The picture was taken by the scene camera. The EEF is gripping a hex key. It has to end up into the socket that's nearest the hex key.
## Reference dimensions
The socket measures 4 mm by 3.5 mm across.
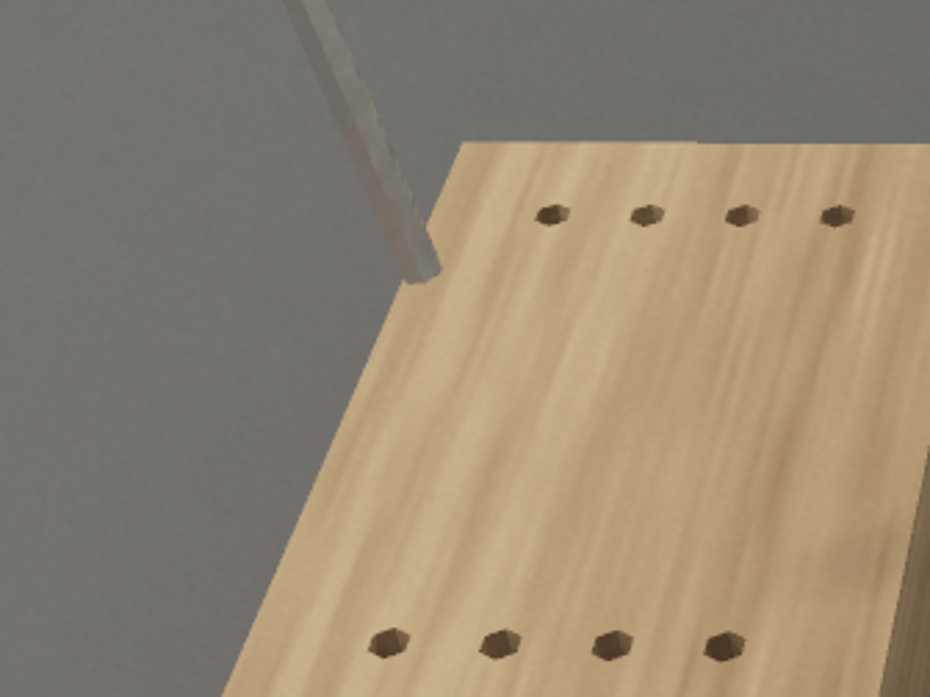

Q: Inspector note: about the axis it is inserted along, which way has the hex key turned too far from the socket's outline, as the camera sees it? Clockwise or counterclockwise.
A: counterclockwise
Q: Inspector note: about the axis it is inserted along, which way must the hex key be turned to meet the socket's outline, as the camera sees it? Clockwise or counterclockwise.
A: clockwise
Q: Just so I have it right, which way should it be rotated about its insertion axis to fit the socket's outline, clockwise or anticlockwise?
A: Clockwise
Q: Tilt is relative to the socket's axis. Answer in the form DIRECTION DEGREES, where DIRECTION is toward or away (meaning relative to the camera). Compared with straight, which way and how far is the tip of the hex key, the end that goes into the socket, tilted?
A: toward 4.4
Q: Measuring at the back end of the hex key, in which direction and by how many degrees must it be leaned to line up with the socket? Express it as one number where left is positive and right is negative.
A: -9.4°
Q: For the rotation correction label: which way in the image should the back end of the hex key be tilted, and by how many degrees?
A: Right, 9.4°
